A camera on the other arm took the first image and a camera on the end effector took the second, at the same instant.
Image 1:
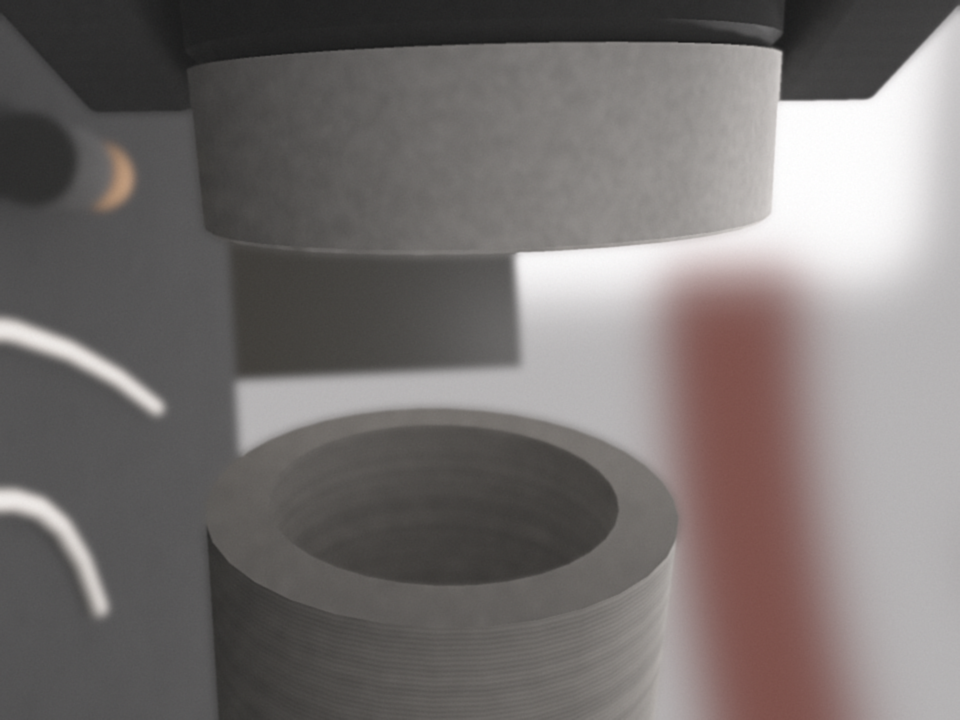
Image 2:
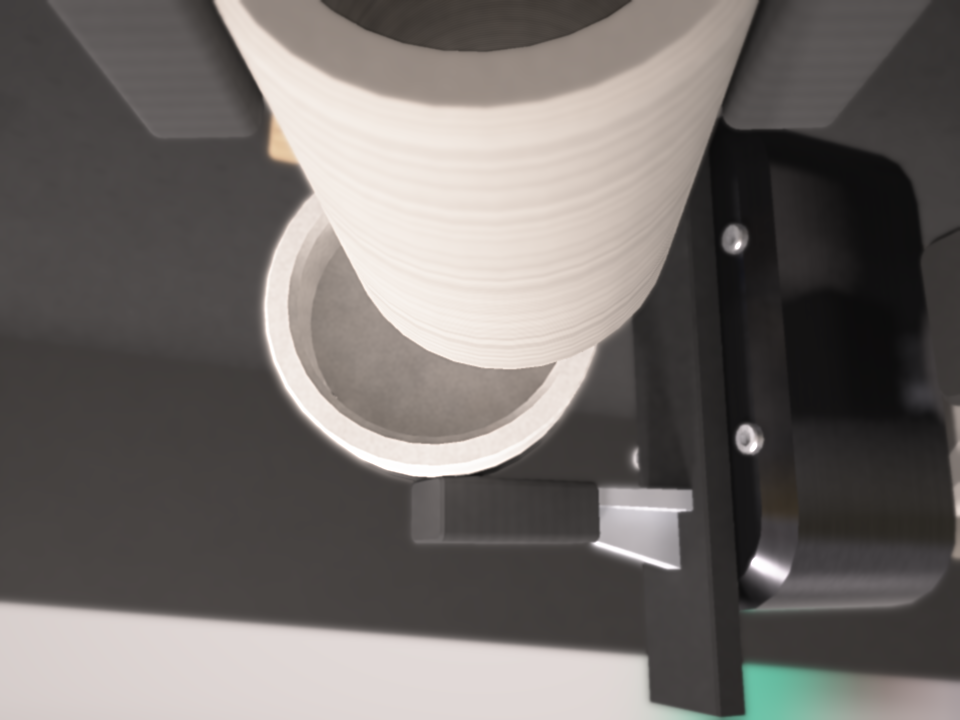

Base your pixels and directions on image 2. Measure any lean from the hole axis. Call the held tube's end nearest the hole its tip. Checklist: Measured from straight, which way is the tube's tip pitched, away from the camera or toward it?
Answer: The tip is pitched 4° toward the camera.
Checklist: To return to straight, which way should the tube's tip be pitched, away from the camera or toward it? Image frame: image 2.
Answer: The tip should be pitched 4° away from the camera.
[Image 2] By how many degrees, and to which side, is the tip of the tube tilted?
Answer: 3° to the right
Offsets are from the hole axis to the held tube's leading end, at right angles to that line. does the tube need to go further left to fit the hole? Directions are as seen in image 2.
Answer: yes
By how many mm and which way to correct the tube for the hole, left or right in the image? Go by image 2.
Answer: 10.1 mm left
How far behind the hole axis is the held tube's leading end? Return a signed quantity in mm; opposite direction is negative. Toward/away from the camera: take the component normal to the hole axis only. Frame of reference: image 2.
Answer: 3.8
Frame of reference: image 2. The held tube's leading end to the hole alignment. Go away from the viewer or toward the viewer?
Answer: toward
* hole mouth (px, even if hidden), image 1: x=487, y=215
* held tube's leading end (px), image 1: x=445, y=490
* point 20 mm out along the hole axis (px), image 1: x=492, y=432
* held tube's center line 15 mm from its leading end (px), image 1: x=440, y=644
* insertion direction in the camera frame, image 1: [-0.03, -0.97, -0.26]
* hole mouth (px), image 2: x=433, y=298
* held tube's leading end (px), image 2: x=508, y=213
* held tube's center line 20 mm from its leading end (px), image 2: x=501, y=124
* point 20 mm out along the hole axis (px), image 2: x=424, y=252
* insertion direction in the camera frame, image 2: [0.00, 0.21, 0.98]
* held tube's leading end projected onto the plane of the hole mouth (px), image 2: x=503, y=269
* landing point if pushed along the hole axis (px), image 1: x=434, y=230
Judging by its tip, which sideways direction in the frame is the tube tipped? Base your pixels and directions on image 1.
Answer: Right
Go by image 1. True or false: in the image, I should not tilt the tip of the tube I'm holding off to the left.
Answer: False
